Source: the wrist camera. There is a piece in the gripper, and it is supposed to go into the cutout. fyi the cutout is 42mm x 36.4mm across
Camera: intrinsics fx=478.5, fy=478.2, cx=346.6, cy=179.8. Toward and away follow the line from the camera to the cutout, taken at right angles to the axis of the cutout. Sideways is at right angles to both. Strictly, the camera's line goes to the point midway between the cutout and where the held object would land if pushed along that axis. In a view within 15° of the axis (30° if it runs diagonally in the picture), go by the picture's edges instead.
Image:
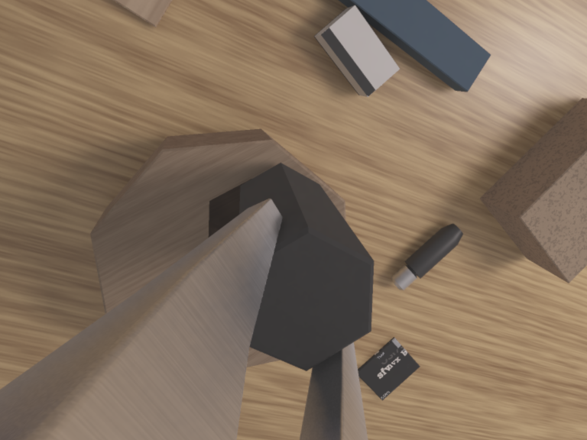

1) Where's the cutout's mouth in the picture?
(249, 222)
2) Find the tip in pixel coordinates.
(280, 206)
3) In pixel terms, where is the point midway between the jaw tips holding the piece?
(302, 269)
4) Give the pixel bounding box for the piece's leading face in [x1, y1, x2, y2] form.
[243, 167, 316, 243]
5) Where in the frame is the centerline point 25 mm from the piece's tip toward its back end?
(284, 221)
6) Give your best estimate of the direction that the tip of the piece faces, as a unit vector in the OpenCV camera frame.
[-0.20, -0.20, 0.96]
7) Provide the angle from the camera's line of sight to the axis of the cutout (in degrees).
19.1
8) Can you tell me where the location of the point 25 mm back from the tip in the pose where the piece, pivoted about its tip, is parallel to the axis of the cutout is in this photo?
(290, 222)
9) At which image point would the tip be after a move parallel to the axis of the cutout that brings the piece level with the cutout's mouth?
(279, 204)
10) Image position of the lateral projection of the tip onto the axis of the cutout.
(250, 224)
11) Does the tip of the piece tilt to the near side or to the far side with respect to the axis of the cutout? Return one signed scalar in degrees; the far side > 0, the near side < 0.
+3.5
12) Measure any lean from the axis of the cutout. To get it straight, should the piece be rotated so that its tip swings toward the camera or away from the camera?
Toward the camera
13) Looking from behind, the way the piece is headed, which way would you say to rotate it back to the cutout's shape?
Clockwise.
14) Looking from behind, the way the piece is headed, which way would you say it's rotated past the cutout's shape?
Counterclockwise.
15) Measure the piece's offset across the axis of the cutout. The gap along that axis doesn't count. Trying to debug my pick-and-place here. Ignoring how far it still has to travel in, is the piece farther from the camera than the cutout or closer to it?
Closer
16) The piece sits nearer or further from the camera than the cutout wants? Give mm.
Nearer, 2.1 mm.
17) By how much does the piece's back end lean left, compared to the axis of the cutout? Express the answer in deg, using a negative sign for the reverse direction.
+4.3
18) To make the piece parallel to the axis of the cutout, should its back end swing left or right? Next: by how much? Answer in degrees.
4.3° right
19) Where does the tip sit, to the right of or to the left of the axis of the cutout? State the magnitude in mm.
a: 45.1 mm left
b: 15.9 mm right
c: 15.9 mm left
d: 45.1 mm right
b
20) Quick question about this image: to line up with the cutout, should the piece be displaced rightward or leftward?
It should be displaced leftward.
